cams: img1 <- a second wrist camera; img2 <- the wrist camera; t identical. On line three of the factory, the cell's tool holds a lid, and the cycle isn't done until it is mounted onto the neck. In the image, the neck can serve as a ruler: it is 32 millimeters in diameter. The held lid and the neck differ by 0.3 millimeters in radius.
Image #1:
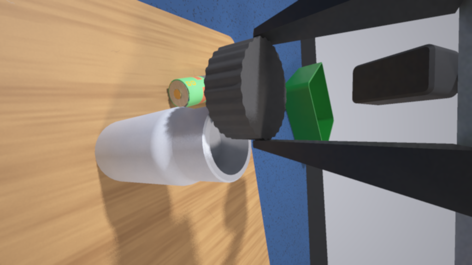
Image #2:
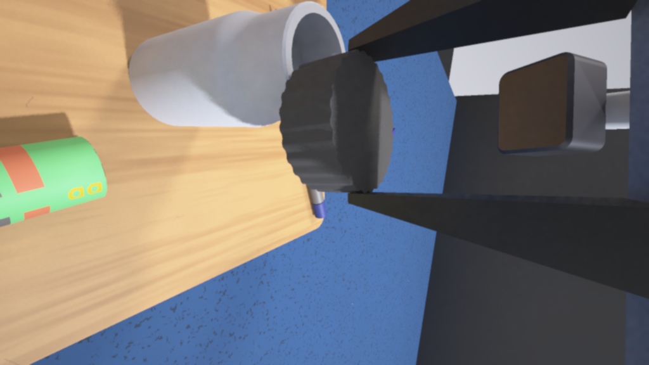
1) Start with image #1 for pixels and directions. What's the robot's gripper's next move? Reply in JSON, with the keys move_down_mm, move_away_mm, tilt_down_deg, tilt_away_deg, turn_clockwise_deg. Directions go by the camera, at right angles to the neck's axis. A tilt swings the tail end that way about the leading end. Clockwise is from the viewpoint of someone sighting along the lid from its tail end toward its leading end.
{"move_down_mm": 18.9, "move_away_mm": -3.3, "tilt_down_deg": -6, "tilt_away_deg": 0, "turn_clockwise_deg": 0}
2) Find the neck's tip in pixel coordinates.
(231, 141)
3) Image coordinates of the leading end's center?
(234, 93)
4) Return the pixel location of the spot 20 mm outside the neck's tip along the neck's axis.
(277, 138)
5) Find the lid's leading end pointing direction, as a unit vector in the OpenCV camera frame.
[-0.83, -0.01, 0.56]
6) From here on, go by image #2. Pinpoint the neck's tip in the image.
(320, 63)
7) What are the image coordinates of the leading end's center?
(322, 128)
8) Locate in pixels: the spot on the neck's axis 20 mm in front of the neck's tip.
(384, 54)
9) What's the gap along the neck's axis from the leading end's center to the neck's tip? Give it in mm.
3 mm
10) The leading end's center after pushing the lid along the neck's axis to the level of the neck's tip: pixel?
(313, 128)
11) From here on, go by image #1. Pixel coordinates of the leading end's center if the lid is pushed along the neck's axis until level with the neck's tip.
(228, 95)
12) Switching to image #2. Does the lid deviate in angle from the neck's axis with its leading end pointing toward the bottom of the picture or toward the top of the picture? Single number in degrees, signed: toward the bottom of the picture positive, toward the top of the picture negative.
+6
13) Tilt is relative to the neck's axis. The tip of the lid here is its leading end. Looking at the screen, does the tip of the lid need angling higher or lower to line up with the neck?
Higher
